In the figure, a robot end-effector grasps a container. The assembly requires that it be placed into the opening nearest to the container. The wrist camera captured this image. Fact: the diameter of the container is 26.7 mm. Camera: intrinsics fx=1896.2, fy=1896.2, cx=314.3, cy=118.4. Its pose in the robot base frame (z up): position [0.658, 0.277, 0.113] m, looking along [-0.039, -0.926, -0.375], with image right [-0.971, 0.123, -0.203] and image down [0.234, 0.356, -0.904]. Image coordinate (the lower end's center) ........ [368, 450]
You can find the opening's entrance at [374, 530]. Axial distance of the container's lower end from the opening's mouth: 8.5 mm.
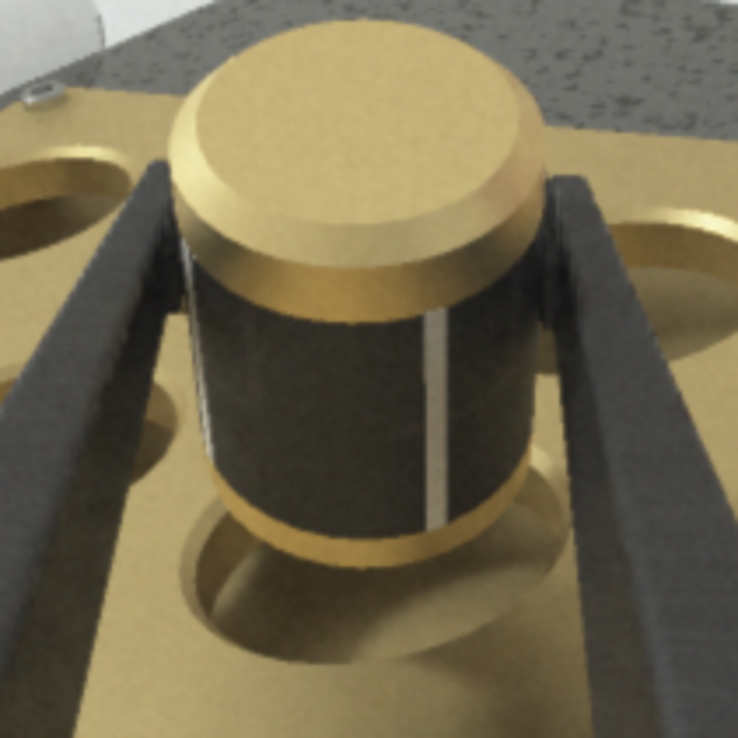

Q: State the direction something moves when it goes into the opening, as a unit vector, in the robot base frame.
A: [0.00, 0.00, -1.00]

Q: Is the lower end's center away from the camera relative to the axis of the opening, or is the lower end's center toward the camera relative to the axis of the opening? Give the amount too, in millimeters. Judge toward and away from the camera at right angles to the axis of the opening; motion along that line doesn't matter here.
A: toward, 1.1 mm

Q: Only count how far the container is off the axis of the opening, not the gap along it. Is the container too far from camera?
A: No

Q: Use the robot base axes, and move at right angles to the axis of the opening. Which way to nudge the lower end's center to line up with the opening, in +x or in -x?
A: +x

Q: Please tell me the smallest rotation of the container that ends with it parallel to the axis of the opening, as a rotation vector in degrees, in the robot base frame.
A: [18, 7, 0]

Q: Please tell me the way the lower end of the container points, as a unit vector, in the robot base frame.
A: [0.12, -0.30, -0.95]

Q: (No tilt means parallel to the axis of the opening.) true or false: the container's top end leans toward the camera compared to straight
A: true

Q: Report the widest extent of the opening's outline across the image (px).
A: 374 px

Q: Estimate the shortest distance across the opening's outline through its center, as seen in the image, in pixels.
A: 216 px

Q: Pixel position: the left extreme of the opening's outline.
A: [192, 573]

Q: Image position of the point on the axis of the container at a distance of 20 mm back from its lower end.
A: [362, 273]

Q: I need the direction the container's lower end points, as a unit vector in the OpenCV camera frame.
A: [0.04, 0.77, 0.63]

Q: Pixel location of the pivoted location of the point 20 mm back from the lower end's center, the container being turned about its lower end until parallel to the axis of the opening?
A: [318, 235]

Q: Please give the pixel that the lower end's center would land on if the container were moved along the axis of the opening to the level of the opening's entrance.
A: [387, 535]

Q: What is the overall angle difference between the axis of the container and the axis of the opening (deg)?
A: 19 deg
